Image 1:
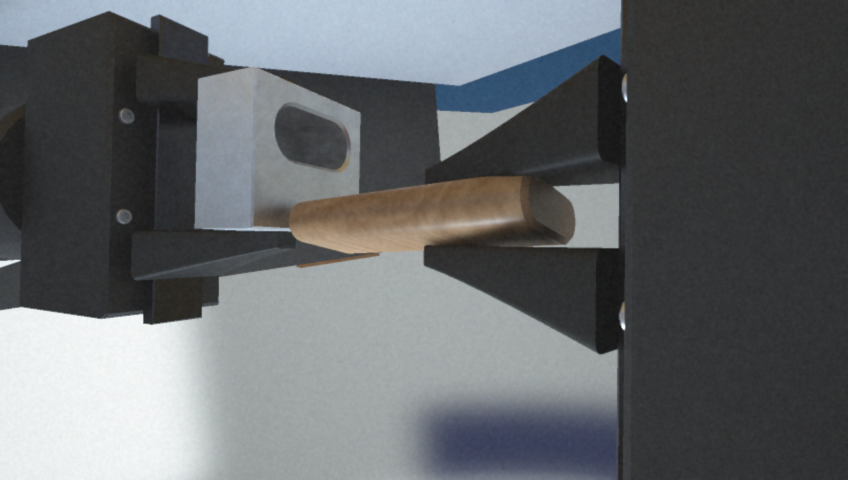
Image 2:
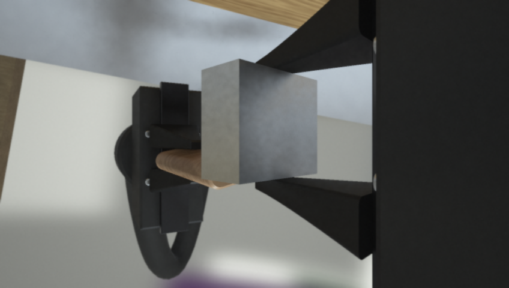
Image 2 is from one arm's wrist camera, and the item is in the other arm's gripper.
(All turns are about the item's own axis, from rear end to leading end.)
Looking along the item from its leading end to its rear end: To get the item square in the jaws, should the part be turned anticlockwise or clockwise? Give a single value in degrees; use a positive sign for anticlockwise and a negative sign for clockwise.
-11
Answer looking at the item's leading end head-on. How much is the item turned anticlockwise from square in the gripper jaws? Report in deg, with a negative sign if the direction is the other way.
11
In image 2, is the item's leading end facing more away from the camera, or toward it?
Toward
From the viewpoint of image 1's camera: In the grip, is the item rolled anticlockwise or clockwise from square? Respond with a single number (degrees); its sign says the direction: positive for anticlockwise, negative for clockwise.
-11
